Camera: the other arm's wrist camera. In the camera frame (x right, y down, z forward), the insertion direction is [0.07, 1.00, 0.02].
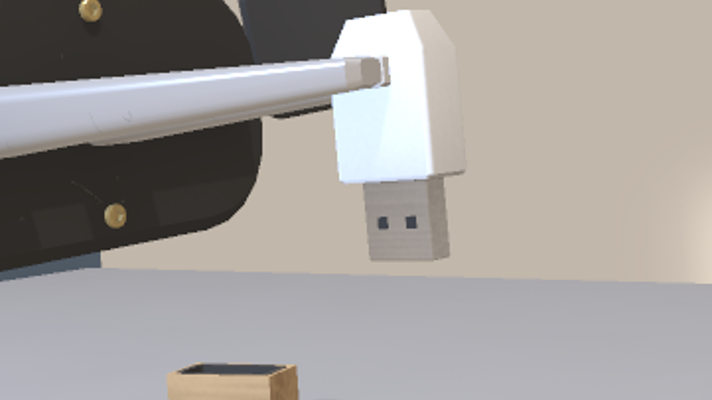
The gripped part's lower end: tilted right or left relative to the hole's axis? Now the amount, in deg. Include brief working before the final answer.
Lower end at [409, 259]
30 mm back along its center line: [391, 58]
If it were straight, that would be at [395, 58]
The difference has a component of 3.4 px left
At about 6.75 px/mm, that's 3.4 / 6.75 = 0.5 mm
Its top leans asin(0.5 / 30) = 1° that way, so its lower end points right
Answer: right, 1°
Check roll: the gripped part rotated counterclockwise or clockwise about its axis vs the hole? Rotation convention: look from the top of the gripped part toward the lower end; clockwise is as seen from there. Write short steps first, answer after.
Across its lower end, its midline runs from [378, 259] to [442, 258]
Matched to the hole, that would run from [372, 260] to [447, 257]
So it's rolled about 16° clockwise
Answer: clockwise
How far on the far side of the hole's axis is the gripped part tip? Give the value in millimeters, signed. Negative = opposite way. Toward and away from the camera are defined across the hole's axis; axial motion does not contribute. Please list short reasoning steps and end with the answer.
Lower end at [409, 259], hole at [231, 369]
Gap along the axis ≈ 11.1 mm
Pushed straight in, it lands at [414, 333]
Its miss has a component of 24.2 px away from the camera
Scale that way ≈ 1.21 px/mm
Offset = 24.2 / 1.21 = 20.0 mm
Answer: 20.0
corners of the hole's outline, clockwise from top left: [181, 372], [200, 365], [281, 366], [264, 374]
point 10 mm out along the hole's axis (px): [225, 295]
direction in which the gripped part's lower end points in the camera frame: [0.09, 1.00, 0.02]
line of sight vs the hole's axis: 80°
